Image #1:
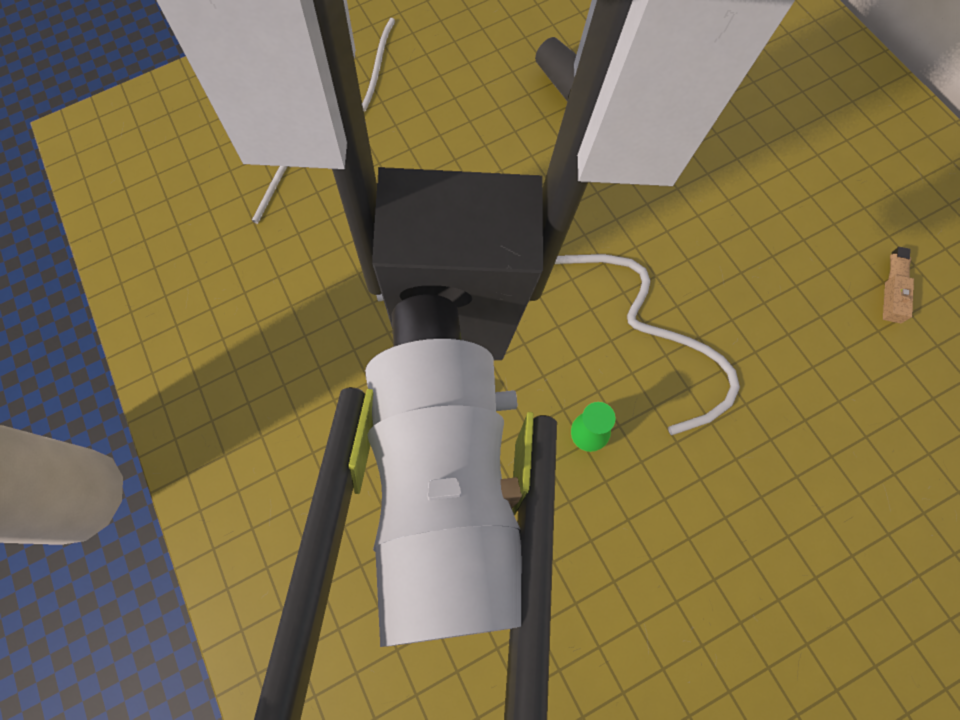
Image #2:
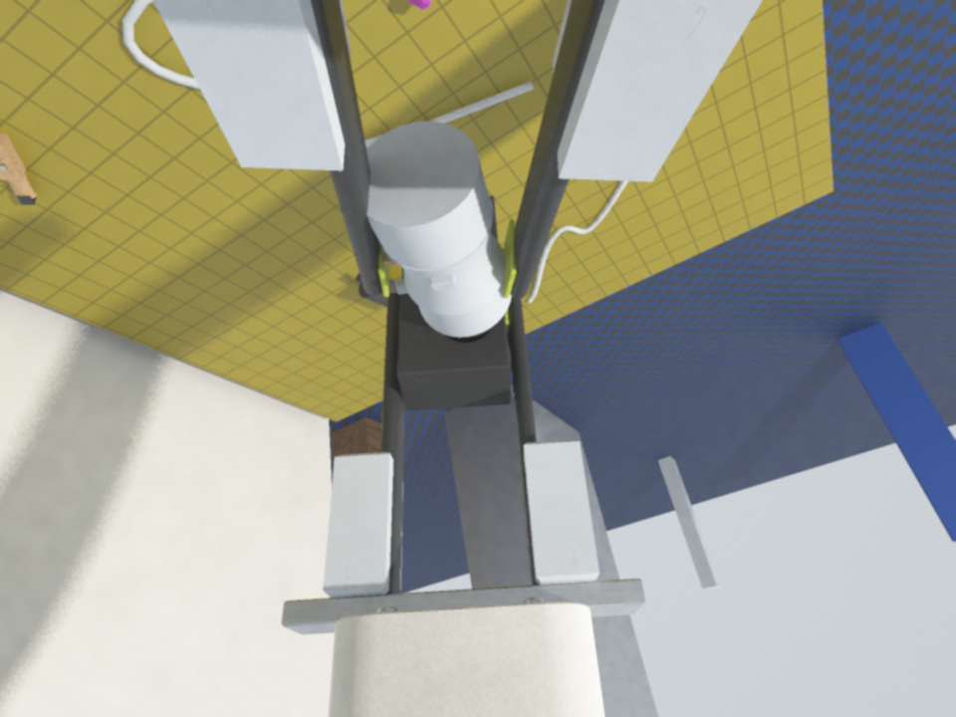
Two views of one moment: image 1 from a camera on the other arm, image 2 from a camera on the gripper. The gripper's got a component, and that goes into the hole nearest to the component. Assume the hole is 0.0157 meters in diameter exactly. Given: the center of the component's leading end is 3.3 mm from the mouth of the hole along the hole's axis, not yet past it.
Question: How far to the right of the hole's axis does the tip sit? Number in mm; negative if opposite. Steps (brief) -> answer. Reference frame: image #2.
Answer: Tip at x=473, y=316, hole at x=466, y=322
Gap along the axis ≈ 3.3 mm
Pushed straight in, it lands at x=474, y=323
Its miss has a component of 7.6 px to the right
Scale that way ≈ 3.34 px/mm
Offset = 7.6 / 3.34 = 2.3 mm
So: 2.3
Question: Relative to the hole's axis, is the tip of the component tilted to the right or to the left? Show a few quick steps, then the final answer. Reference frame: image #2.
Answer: Tip at x=473, y=316
50 mm back along its center line: x=431, y=212
If it were straight, that would be at x=460, y=172
The difference has a component of 31.8 px to the left
At about 4.53 px/mm, that's 31.8 / 4.53 = 7.0 mm
Its back end leans asin(7.0 / 50) = 8° that way, so its tip points to the right
So: Right
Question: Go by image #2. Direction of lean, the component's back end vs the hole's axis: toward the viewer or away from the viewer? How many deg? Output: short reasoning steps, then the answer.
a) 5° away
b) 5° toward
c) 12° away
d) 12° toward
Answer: Tip at x=473, y=316
50 mm back along its center line: x=431, y=212
If it were straight, that would be at x=460, y=172
The difference has a component of 30.9 px toward the viewer
At about 2.89 px/mm, that's 30.9 / 2.89 = 10.7 mm
Its back end leans asin(10.7 / 50) = 12° that way, so its tip points away from the viewer
So: d
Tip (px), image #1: x=424, y=311
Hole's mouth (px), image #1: x=436, y=297
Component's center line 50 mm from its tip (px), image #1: x=449, y=554
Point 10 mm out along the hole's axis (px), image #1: x=434, y=342
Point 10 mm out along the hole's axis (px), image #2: x=464, y=299
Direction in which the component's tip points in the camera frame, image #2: [0.17, 0.38, 0.91]
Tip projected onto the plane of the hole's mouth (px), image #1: x=425, y=296
